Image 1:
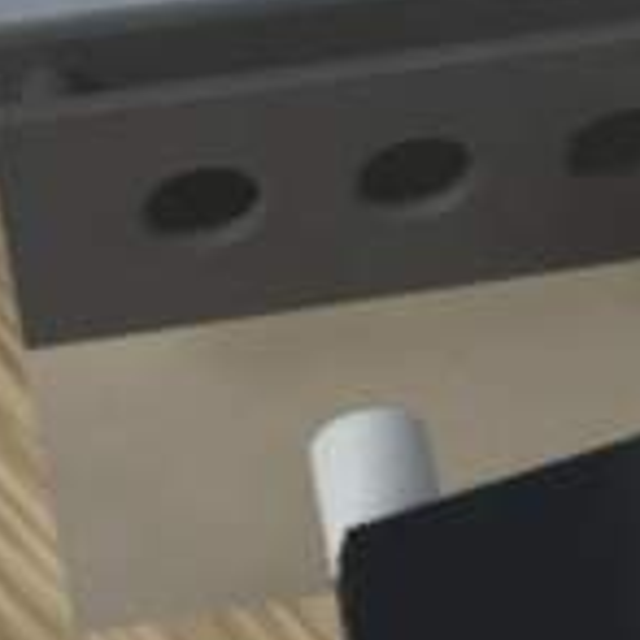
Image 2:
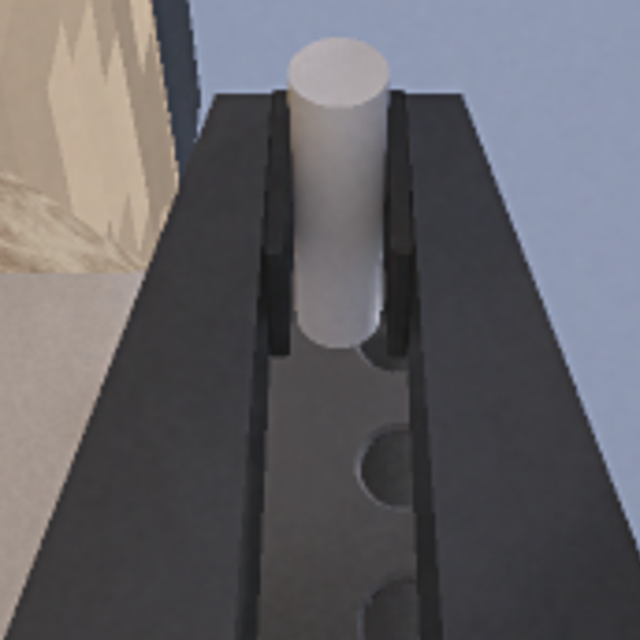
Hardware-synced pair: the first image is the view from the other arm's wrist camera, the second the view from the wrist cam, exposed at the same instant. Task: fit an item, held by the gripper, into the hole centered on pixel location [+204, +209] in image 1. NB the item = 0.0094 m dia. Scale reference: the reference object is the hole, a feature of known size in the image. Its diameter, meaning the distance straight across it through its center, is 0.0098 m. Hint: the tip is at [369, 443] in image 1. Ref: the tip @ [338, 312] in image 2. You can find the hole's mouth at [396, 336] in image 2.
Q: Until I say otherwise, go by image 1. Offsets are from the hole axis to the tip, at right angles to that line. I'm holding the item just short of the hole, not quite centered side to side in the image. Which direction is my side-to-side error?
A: Rightward.
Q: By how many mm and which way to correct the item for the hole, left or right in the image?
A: 9.8 mm left
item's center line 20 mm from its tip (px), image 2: [338, 192]
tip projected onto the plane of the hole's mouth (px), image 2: [341, 408]
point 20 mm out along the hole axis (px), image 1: [237, 423]
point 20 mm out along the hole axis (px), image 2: [398, 234]
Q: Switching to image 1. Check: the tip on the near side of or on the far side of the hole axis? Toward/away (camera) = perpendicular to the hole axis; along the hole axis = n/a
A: far side
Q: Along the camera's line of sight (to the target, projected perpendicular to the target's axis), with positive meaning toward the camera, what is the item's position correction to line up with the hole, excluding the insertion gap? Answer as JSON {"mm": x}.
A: {"mm": 7.8}
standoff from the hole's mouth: 19.2 mm
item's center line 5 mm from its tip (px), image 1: [381, 500]
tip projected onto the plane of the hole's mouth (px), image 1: [329, 242]
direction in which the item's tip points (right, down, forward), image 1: [-0.16, -0.65, 0.74]
